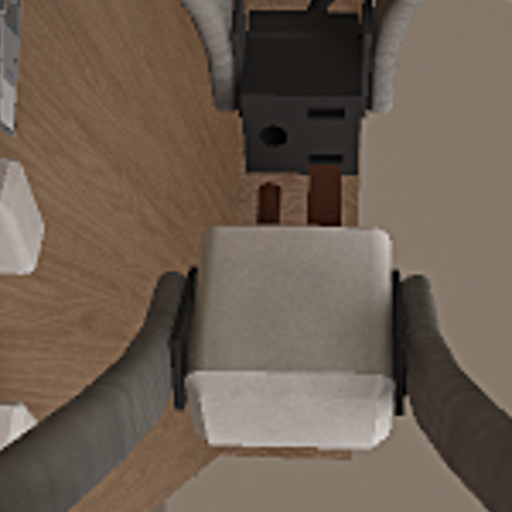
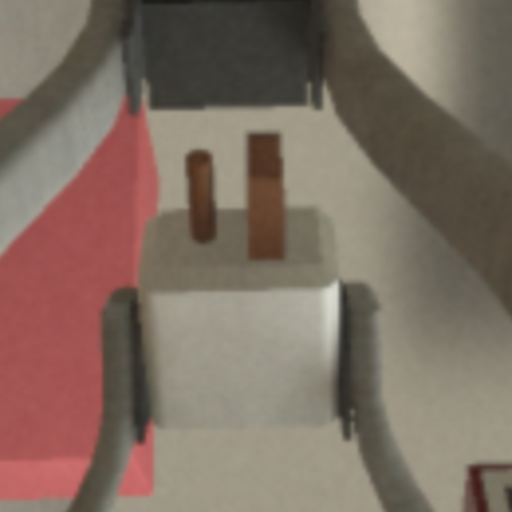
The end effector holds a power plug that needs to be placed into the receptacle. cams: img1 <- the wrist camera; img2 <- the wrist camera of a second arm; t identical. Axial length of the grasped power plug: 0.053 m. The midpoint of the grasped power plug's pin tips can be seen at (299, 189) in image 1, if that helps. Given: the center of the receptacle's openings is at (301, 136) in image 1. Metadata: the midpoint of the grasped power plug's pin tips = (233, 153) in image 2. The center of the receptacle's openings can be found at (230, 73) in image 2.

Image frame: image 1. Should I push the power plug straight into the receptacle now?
Yes. It's lined up and straight, so push it straight in.
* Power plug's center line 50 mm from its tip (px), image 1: (290, 406)
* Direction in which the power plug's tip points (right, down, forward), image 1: [0.04, -0.80, 0.59]
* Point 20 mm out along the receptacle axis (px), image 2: (234, 177)
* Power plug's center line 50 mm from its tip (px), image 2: (244, 380)
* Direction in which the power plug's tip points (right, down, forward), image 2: [-0.04, -0.91, -0.41]
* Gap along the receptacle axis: 15 mm
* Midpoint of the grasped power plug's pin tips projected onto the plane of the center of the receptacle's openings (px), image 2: (230, 73)
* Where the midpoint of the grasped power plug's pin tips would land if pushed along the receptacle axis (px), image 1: (301, 136)
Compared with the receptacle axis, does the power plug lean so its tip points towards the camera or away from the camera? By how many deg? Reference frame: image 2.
0°
